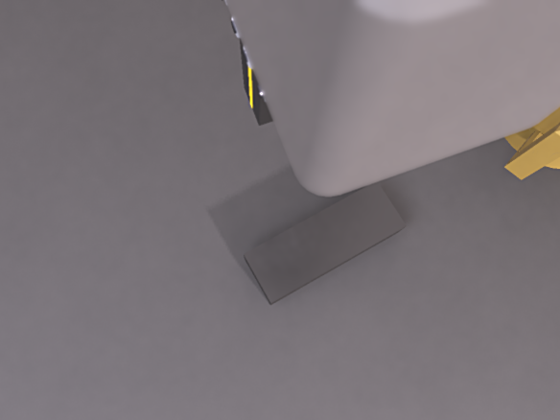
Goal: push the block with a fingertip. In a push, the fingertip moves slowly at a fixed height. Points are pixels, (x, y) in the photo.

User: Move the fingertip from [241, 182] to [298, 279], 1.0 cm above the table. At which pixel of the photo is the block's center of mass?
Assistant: [323, 243]

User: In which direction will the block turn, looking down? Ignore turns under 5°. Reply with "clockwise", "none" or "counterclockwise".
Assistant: counterclockwise
